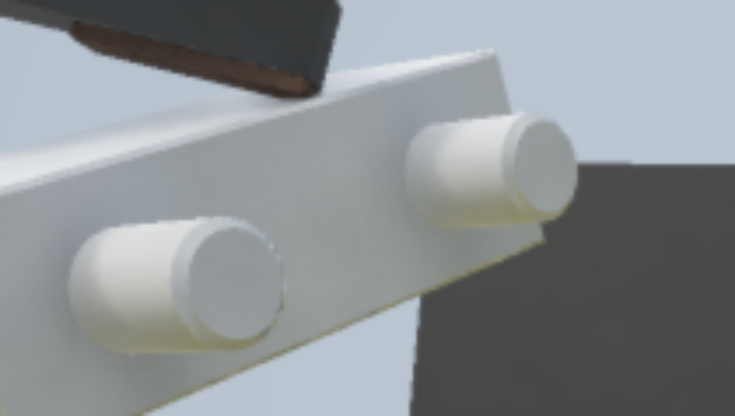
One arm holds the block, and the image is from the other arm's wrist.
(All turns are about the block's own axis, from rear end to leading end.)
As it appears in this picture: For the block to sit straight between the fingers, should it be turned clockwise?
yes
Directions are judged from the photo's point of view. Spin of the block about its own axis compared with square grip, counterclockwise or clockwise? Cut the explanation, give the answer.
counterclockwise
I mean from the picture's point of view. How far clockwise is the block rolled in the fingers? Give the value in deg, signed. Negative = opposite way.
-30.1
